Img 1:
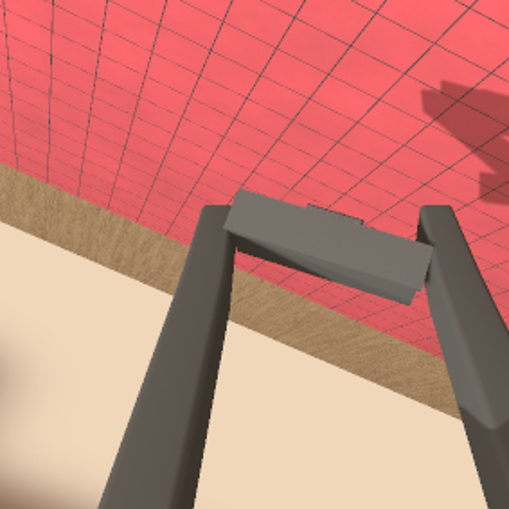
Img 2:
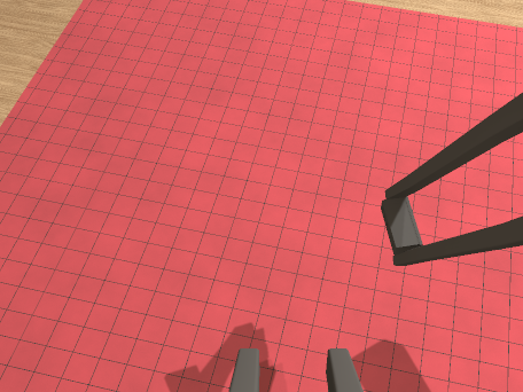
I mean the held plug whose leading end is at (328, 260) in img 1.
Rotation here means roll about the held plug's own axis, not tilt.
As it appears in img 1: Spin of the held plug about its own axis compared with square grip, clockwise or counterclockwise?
clockwise

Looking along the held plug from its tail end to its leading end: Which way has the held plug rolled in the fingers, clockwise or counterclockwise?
clockwise
